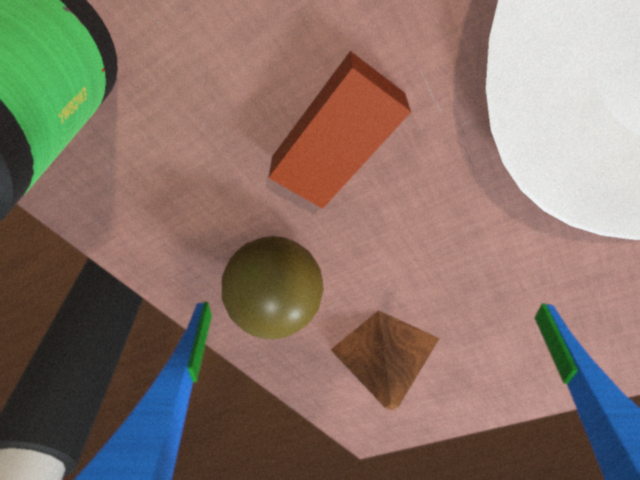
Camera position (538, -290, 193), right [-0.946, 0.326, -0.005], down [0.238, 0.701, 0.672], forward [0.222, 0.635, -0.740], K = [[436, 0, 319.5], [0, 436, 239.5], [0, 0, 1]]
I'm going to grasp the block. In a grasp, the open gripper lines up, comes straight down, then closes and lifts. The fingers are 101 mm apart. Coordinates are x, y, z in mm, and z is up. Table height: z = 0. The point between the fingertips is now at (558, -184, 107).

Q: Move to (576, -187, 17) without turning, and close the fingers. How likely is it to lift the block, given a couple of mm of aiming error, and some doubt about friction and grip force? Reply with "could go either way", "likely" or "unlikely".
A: could go either way

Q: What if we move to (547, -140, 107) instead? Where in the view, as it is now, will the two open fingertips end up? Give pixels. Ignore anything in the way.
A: (292, 374) and (567, 375)

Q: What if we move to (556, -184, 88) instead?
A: (225, 263) and (522, 264)

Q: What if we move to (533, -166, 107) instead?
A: (305, 326) and (618, 328)

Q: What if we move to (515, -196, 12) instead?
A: (327, 97) and (562, 98)

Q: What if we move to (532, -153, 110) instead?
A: (320, 353) and (621, 354)

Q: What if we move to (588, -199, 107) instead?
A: (96, 297) and (430, 299)

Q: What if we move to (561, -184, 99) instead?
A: (205, 289) and (516, 291)

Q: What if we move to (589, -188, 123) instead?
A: (95, 363) and (442, 365)
